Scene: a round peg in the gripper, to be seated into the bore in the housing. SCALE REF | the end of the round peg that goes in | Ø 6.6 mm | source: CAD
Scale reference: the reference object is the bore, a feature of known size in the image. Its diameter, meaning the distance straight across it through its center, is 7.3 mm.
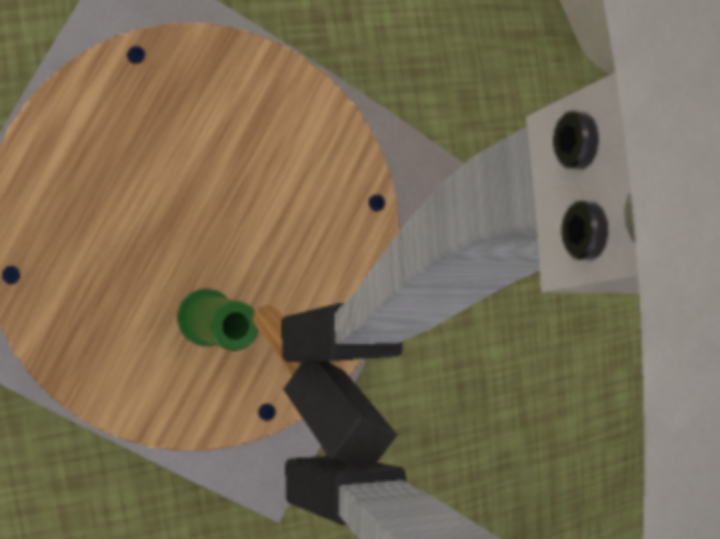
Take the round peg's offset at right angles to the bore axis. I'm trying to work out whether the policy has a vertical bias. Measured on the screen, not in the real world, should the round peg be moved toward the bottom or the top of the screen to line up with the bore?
Bottom

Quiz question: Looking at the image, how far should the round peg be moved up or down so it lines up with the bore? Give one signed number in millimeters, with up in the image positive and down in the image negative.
-4 mm

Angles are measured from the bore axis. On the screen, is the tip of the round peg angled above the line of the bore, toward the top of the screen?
Yes

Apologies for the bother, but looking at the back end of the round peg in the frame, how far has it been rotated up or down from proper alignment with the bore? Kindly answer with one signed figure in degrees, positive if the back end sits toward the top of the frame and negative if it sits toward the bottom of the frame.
-18°

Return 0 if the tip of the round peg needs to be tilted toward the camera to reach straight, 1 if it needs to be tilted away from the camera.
1

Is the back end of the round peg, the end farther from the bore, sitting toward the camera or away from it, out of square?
Away from it

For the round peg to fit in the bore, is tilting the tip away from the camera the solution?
Yes

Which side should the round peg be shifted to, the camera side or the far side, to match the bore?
The camera side, 3 mm.

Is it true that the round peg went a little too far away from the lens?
Yes
